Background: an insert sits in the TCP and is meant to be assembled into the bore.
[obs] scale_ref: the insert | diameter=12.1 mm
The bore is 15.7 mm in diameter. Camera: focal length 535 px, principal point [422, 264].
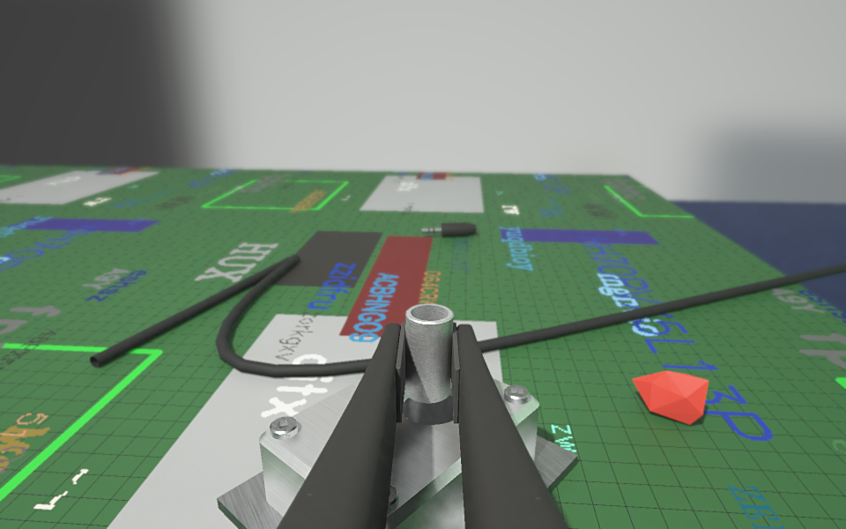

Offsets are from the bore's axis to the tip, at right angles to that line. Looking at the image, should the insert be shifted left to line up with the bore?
No
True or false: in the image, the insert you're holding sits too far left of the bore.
True
